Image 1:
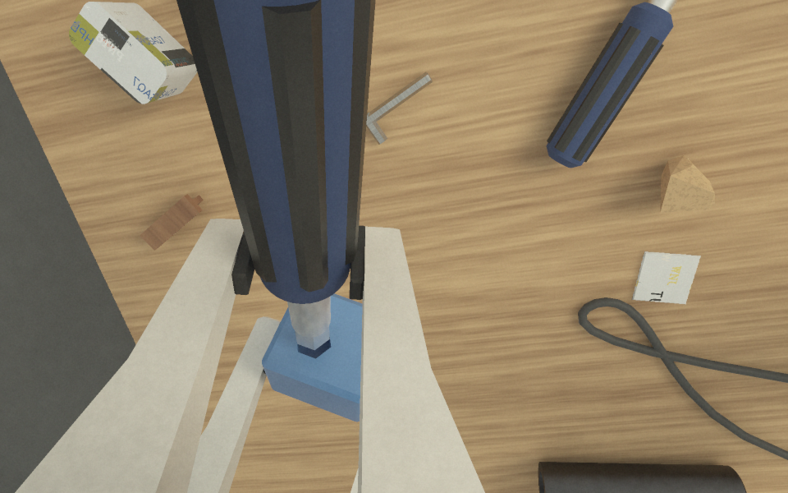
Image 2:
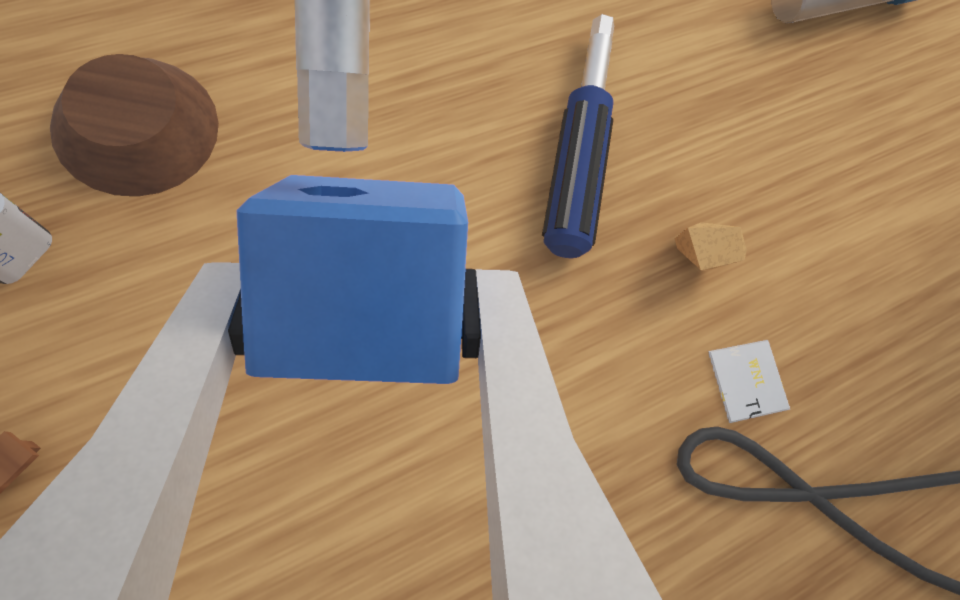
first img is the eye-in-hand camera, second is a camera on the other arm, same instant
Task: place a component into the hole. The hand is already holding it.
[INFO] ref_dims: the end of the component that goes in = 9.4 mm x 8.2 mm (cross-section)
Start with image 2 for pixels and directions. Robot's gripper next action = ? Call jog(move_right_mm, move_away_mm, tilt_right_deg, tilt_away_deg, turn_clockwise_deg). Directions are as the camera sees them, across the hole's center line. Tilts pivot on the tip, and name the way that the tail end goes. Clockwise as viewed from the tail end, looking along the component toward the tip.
jog(0.0, 0.3, 0, 0, 0)
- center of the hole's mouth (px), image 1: [313, 340]
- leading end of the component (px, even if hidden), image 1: [312, 333]
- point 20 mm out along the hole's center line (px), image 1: [310, 311]
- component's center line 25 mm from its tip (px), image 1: [308, 292]
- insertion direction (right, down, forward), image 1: [-0.10, 0.50, 0.86]
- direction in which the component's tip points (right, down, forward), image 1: [-0.10, 0.50, 0.86]
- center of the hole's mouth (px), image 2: [333, 191]
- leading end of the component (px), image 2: [333, 148]
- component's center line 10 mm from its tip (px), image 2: [333, 72]
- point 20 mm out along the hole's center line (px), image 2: [332, 39]
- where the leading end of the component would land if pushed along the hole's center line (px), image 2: [333, 191]
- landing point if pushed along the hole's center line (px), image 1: [313, 341]
